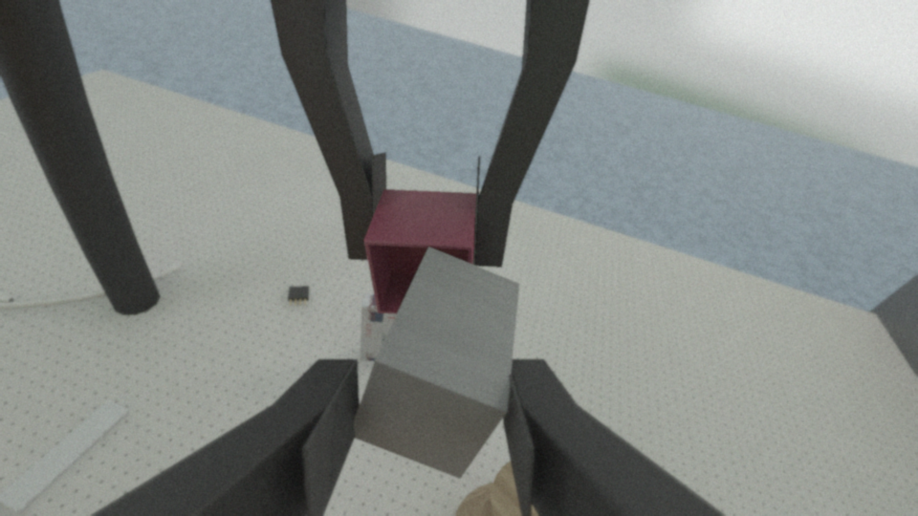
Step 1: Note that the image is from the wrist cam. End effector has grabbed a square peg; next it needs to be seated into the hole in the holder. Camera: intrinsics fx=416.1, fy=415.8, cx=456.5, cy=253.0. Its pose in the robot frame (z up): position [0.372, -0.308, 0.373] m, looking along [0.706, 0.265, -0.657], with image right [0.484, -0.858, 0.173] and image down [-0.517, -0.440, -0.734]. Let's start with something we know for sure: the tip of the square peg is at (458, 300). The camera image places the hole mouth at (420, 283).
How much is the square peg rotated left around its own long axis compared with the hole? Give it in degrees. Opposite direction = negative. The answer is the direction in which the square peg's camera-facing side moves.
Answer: -18
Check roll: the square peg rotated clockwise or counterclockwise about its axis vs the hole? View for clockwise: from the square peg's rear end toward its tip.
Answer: Clockwise
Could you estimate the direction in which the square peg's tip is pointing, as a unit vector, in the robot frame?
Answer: [0.95, 0.29, -0.14]
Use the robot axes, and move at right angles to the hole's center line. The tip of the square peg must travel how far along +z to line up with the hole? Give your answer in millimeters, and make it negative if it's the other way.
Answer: -1.7
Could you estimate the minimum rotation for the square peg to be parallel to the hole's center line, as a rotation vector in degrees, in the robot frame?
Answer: [3, -7, 8]
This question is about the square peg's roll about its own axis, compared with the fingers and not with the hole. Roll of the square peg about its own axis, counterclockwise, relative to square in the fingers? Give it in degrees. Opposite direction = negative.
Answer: -19
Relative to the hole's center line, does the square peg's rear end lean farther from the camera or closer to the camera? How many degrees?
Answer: Closer, 8°
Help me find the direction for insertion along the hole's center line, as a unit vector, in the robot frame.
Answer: [0.91, 0.42, -0.01]
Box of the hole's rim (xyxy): [368, 244, 468, 316]
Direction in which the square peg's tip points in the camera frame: [0.18, -0.52, 0.83]
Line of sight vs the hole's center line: 46°
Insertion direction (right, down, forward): [0.08, -0.65, 0.76]
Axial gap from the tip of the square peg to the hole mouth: 6.0 mm
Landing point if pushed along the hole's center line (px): (459, 286)
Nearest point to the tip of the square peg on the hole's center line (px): (418, 296)
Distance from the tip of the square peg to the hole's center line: 12.4 mm
